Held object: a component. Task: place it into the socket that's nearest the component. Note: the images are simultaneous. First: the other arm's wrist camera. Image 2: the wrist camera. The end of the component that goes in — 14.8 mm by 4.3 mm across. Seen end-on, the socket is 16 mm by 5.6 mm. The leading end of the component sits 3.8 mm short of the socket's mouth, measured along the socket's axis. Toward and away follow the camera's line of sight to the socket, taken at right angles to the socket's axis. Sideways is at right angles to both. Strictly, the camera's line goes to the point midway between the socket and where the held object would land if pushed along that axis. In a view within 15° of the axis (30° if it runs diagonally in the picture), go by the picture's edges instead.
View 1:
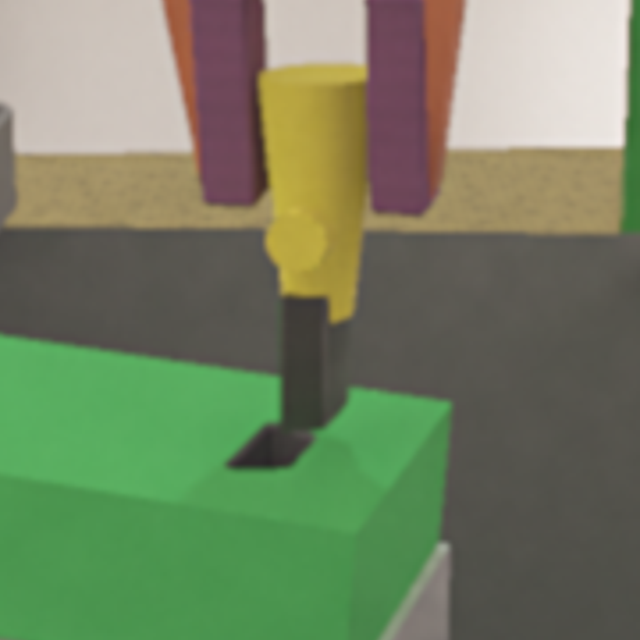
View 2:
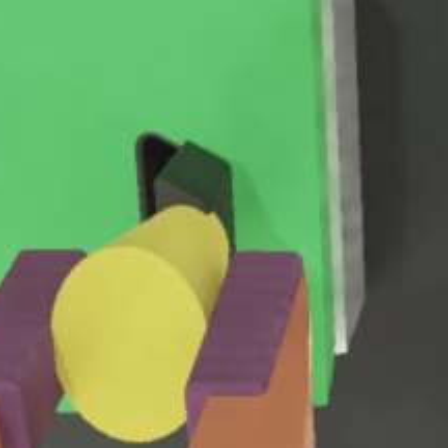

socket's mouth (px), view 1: (274, 447)
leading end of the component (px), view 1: (318, 415)
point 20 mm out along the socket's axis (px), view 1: (287, 263)
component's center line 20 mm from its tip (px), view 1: (319, 228)
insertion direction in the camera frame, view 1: [-0.05, 0.95, 0.32]
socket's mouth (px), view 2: (175, 217)
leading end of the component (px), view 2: (212, 213)
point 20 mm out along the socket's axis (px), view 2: (146, 283)
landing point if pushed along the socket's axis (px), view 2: (216, 202)
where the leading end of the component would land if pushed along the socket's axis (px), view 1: (315, 449)

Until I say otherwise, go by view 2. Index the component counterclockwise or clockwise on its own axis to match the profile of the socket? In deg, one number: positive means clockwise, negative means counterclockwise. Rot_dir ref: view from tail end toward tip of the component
0

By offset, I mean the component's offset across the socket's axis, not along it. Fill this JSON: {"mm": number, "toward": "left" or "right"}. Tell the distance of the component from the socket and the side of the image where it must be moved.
{"mm": 3, "toward": "left"}

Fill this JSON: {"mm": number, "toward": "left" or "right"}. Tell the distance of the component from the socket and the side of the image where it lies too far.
{"mm": 3, "toward": "right"}

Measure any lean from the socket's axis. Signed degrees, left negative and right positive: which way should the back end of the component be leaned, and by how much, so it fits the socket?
+4°

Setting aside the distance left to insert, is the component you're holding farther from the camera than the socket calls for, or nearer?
Nearer
